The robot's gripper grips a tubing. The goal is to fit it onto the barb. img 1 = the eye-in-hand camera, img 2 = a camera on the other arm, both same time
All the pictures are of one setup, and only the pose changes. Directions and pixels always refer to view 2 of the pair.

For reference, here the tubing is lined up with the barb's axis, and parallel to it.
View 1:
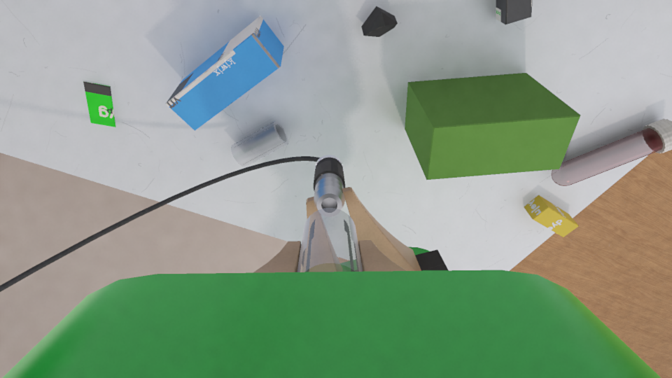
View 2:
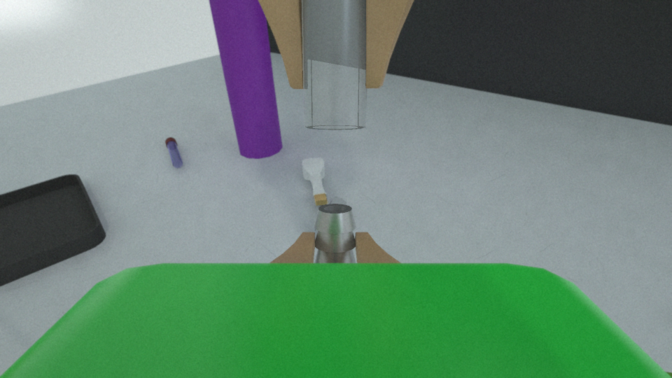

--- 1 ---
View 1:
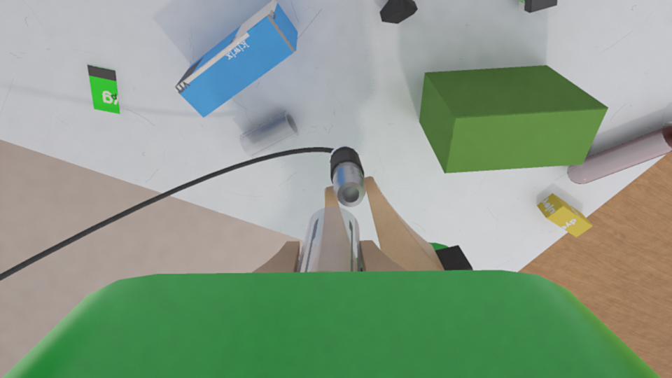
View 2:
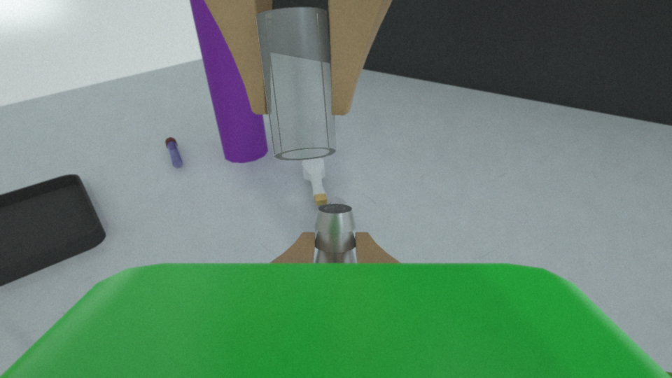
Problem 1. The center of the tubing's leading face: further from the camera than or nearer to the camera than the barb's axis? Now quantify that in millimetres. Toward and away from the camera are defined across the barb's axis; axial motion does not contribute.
nearer, 4.6 mm
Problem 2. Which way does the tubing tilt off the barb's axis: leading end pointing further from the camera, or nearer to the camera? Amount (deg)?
further, 3°

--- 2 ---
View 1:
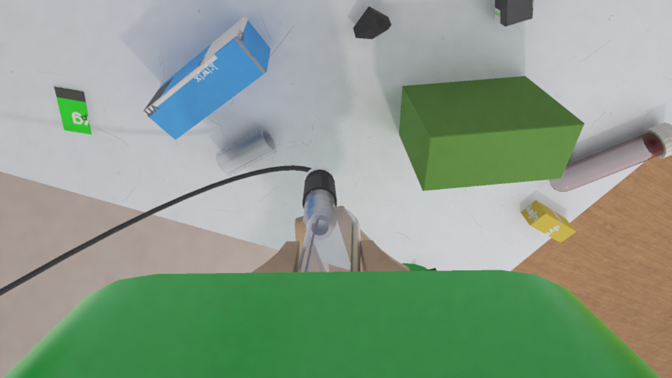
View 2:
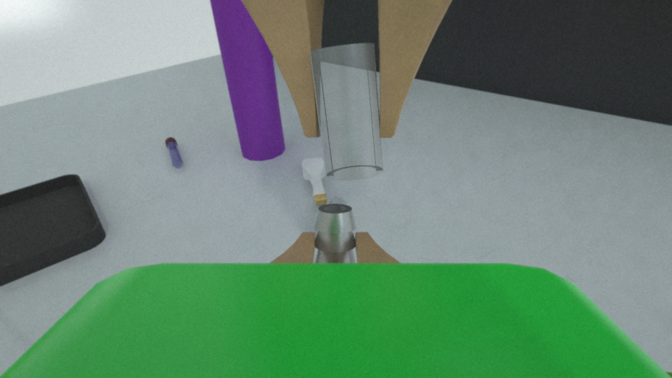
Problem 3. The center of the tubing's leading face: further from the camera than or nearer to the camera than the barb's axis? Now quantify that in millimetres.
further, 3.6 mm
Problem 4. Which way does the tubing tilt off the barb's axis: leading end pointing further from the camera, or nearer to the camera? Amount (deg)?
further, 3°

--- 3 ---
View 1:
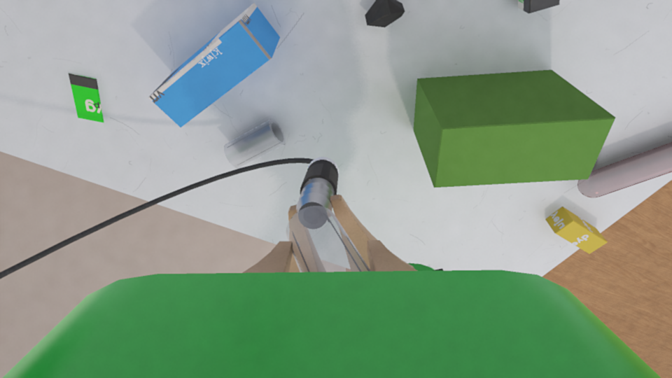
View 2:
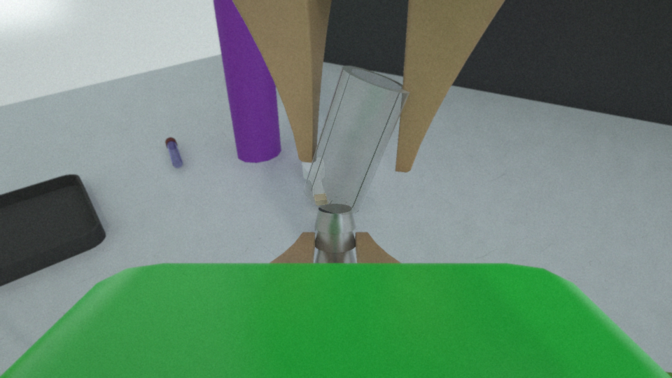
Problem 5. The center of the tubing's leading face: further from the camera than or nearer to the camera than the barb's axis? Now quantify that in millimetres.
nearer, 3.0 mm
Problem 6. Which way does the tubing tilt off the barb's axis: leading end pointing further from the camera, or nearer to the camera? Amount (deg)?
further, 15°

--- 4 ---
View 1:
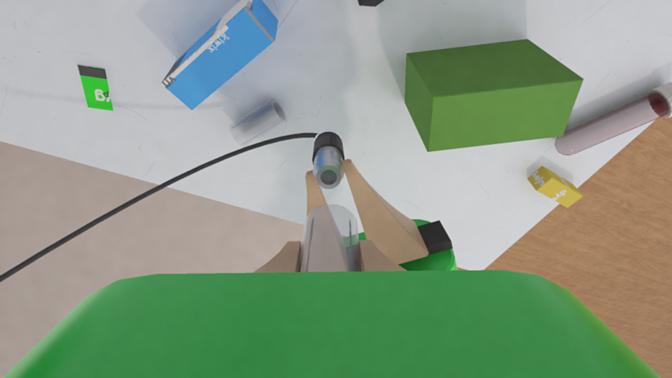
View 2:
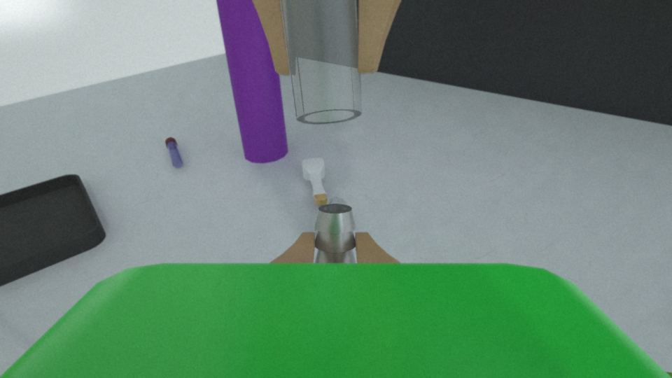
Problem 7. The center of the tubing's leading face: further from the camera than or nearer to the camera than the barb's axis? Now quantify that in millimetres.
nearer, 8.1 mm
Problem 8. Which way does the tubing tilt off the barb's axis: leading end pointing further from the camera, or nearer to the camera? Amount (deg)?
further, 10°

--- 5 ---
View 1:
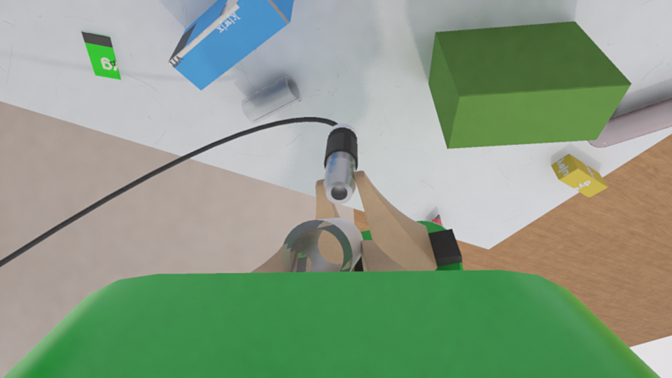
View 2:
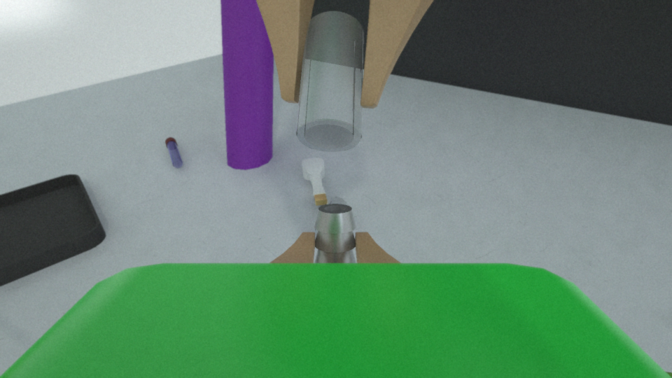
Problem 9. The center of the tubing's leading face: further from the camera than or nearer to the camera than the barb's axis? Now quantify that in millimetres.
nearer, 7.4 mm
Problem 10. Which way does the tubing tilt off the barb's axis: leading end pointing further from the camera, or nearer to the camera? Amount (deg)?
nearer, 35°
